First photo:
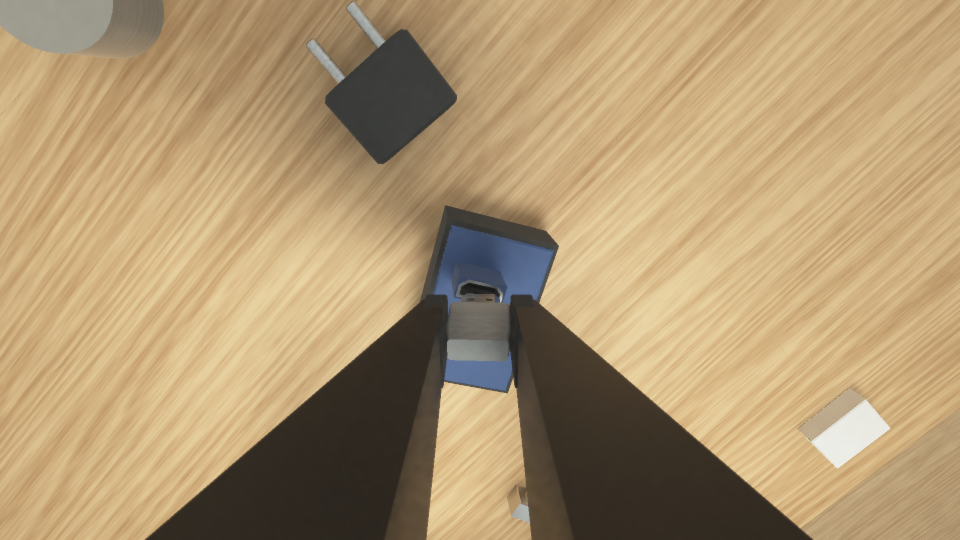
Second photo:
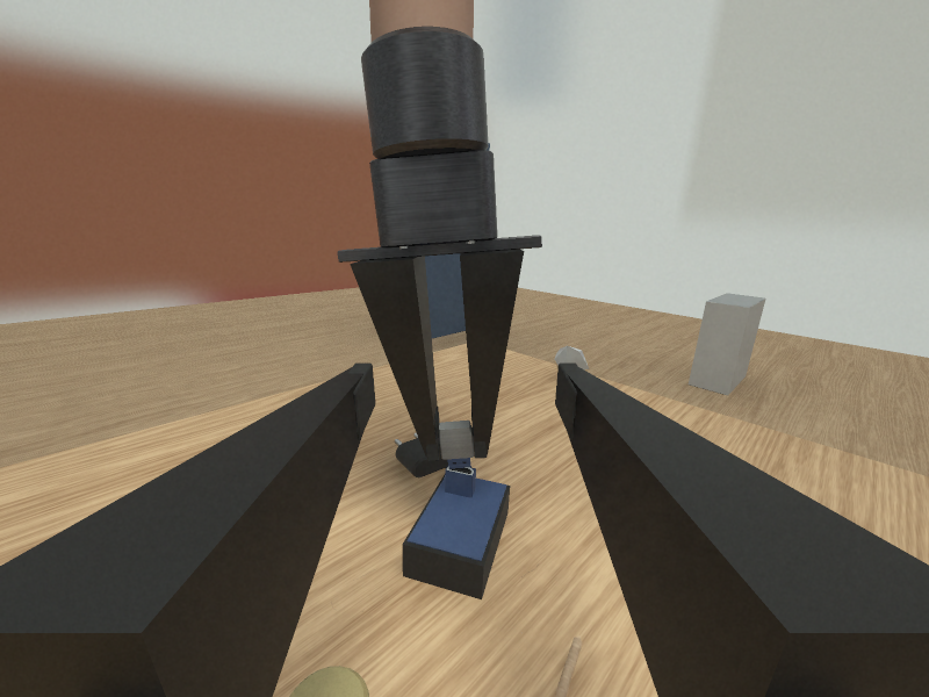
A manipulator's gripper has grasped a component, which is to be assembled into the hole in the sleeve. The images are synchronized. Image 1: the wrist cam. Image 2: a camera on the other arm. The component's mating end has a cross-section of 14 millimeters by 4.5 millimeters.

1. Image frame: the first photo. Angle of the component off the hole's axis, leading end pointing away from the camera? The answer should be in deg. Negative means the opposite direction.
-4
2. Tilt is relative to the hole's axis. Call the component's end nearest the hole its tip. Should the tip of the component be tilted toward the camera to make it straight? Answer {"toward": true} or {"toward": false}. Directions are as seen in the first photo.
{"toward": false}
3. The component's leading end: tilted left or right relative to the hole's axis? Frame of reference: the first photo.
right
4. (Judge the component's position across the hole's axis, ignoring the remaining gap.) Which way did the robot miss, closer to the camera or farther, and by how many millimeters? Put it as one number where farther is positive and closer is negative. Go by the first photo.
+1.1 mm
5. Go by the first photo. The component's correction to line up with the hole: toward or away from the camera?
Toward
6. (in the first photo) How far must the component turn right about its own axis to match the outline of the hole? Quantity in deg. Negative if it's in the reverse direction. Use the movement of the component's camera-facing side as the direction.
16
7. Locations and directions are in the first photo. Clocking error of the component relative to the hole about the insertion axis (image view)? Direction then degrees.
CCW 16 deg
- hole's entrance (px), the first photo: (480, 292)
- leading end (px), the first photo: (480, 299)
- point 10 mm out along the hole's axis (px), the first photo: (483, 303)
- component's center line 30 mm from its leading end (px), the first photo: (477, 348)
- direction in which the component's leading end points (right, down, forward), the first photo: [0.03, -0.46, 0.89]
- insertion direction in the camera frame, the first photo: [-0.11, -0.36, 0.93]
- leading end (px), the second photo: (460, 465)
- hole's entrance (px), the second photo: (460, 469)
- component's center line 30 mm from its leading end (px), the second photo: (454, 426)
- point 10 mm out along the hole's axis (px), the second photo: (461, 455)
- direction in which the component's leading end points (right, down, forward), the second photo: [0.11, 0.91, 0.40]
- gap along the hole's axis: 3.4 mm
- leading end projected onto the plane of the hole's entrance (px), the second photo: (460, 470)
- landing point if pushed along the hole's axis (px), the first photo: (479, 295)
